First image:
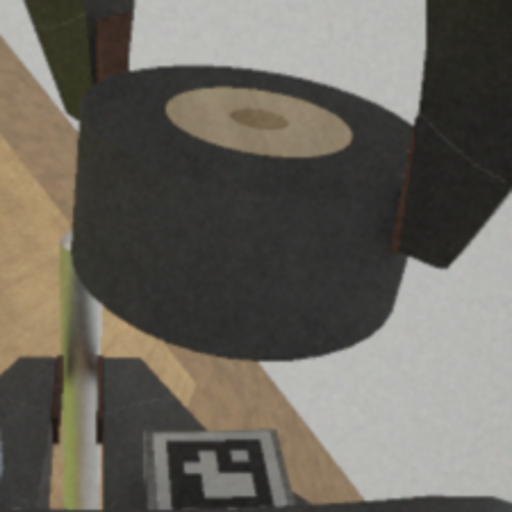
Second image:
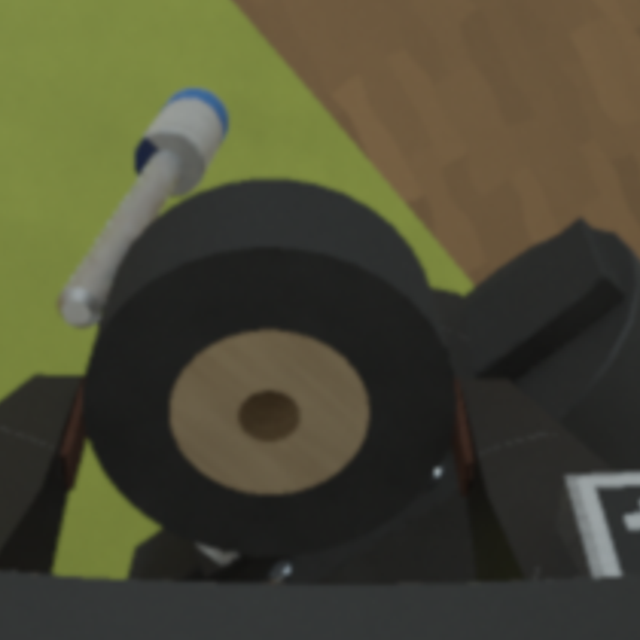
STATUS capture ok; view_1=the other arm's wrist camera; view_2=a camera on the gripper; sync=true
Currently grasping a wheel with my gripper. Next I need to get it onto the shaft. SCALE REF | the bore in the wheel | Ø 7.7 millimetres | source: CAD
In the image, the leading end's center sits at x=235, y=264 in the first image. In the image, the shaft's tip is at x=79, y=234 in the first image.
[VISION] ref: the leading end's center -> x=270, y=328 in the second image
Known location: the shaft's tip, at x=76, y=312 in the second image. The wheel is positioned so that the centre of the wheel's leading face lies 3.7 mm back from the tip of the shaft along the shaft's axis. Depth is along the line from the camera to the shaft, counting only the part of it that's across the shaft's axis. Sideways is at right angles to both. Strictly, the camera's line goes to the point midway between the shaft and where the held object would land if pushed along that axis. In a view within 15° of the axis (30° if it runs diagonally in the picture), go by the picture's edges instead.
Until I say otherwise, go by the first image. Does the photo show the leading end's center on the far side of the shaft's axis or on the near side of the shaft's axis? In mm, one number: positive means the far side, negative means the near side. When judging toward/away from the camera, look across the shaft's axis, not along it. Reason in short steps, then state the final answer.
The first image: leading end at x=235, y=264, shaft at x=79, y=234
The second image: leading end at x=270, y=328, shaft at x=76, y=312
Let g be the gap along the axis, d the offset away from the first image's camera, and s the offset to the right in the first image
s ≈ 23.5 mm
In the first image it looks -4.5 mm out along the axis: 0.92 g + 0.39 d - 0.04 s = -4.5
In the second image it looks 24.2 mm across the axis (right is positive): -0.95 d + 0.31 s = 24.2
Solving: g = 3.7 mm, d = -17.8 mm
Final answer: -17.8

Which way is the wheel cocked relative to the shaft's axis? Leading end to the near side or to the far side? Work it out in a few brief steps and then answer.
If it were straight, the wheel would be seen about 65° from end-on
It's seen about 60° from end-on
Its rear end leans 65 - 60 = 5° to the near side, so its leading end points to the far side
Final answer: Far side

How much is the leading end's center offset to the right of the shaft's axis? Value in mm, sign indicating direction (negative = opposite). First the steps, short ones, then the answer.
Leading end at x=235, y=264, shaft at x=79, y=234
Gap along the axis ≈ 3.7 mm
Pushed straight on, it lands at x=233, y=288
Its miss has a component of 154.8 px right
Scale that way ≈ 6.58 px/mm
Offset = 154.8 / 6.58 = 23.5 mm
Final answer: 23.5

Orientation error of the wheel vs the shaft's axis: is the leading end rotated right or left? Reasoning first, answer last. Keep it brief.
Leading end at x=235, y=264
20 mm back along its center line: x=257, y=132
If it were straight, that would be at x=244, y=126
The difference has a component of 11.7 px right
At about 7.56 px/mm, that's 11.7 / 7.56 = 1.5 mm
Its rear end leans asin(1.5 / 20) = 4° that way, so its leading end points left
Final answer: Left
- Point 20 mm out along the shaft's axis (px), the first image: x=79, y=114
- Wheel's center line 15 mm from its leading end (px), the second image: x=269, y=386
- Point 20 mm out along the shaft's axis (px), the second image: x=33, y=381
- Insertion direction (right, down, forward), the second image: [0.14, -0.32, 0.94]
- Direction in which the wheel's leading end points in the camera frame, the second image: [0.02, -0.35, 0.94]
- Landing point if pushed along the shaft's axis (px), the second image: x=273, y=316
